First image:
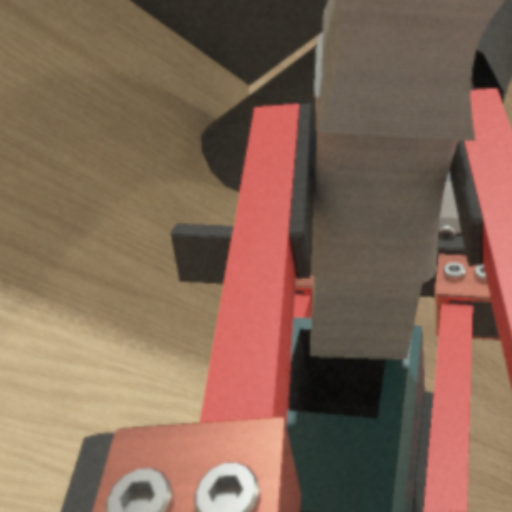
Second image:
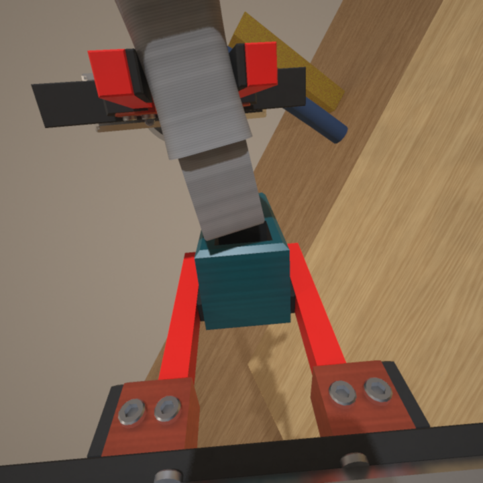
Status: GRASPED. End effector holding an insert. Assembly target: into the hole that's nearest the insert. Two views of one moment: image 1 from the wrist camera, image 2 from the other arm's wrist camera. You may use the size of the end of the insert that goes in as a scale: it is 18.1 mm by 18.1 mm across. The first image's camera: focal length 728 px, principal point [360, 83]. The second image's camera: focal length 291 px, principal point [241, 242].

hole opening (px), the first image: [336, 370]
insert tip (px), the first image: [357, 319]
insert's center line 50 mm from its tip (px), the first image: [384, 113]
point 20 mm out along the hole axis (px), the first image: [325, 298]
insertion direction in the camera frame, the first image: [0.08, 0.85, 0.52]
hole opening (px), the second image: [242, 232]
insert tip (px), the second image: [230, 223]
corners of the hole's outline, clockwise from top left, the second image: [216, 224], [266, 220], [272, 240], [214, 245]
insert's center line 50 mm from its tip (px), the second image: [178, 39]
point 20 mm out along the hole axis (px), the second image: [237, 174]
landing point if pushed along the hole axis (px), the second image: [232, 241]
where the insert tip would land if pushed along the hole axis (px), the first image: [359, 341]
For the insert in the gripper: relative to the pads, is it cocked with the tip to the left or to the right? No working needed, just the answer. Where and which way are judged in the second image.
right
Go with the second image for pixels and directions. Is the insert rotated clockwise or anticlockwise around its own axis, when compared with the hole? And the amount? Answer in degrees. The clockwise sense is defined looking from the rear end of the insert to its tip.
anticlockwise, 10°
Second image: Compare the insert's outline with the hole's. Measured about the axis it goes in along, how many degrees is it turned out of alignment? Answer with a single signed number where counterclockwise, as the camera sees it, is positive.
+10 degrees
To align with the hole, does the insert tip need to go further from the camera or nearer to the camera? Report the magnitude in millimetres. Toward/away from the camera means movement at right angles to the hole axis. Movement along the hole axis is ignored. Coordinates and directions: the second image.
further, 7.2 mm
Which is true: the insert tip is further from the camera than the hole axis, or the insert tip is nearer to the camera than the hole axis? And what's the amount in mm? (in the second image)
nearer, 7.2 mm
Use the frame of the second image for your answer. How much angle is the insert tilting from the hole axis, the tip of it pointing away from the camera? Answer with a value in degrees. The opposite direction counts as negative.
-1
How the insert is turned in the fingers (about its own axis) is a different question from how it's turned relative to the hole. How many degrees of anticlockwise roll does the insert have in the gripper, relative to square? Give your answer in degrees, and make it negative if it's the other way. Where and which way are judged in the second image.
0
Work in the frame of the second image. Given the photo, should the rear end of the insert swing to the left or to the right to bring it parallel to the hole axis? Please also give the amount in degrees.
right, 10°
